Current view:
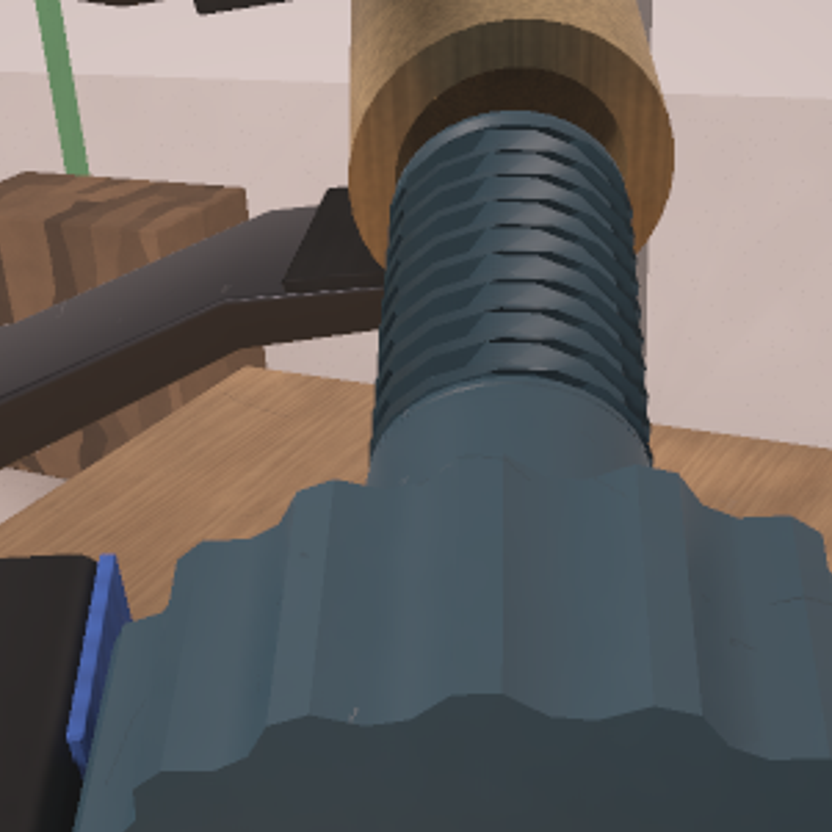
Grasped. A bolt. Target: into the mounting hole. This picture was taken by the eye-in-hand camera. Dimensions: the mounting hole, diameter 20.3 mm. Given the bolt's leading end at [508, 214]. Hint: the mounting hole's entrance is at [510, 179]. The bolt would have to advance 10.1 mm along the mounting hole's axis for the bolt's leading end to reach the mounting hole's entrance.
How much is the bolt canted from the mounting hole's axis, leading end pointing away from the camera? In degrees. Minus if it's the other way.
-3.0
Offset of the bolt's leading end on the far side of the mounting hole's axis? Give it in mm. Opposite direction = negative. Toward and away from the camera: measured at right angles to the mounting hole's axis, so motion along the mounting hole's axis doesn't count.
-2.6
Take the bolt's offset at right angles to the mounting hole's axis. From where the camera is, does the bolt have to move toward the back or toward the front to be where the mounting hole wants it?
back
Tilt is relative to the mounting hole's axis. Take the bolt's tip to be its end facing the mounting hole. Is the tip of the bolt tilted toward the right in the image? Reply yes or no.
yes
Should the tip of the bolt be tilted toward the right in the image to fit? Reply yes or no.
no
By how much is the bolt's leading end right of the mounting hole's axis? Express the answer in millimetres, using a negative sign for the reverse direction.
-0.5
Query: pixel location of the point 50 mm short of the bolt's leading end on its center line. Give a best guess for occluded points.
[507, 685]
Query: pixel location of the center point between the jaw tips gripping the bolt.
[485, 602]
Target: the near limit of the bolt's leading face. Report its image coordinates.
[495, 114]
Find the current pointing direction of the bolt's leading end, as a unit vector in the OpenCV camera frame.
[0.08, -0.76, 0.64]
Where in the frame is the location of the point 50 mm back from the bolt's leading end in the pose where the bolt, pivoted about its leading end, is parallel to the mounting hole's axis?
[563, 651]
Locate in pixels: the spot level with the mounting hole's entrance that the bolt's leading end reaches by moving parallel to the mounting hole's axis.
[501, 152]
